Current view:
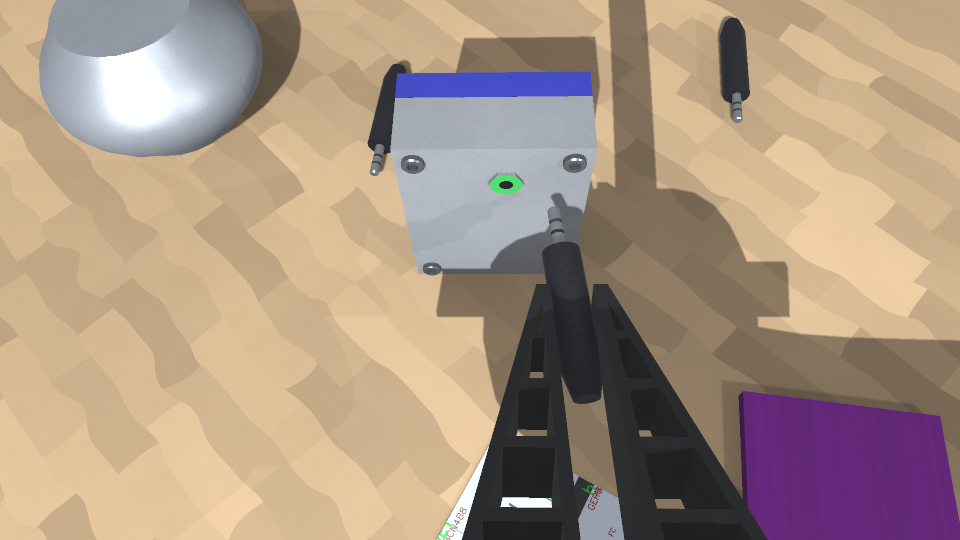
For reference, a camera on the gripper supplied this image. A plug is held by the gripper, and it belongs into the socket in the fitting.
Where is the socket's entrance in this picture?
(506, 184)
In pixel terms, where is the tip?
(553, 209)
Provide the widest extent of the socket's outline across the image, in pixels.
14
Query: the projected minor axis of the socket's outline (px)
8
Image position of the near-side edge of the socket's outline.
(505, 180)
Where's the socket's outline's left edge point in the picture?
(499, 185)
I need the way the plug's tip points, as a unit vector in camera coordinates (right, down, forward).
[-0.09, -0.86, 0.50]
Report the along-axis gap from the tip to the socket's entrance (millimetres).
9
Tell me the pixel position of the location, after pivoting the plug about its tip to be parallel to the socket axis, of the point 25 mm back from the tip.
(557, 289)
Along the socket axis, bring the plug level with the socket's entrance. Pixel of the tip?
(551, 182)
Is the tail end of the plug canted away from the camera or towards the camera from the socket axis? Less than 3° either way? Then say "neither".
neither
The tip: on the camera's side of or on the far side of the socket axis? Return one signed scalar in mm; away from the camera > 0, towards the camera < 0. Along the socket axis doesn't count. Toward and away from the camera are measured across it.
0
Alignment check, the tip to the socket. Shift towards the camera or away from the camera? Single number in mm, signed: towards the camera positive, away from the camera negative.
0
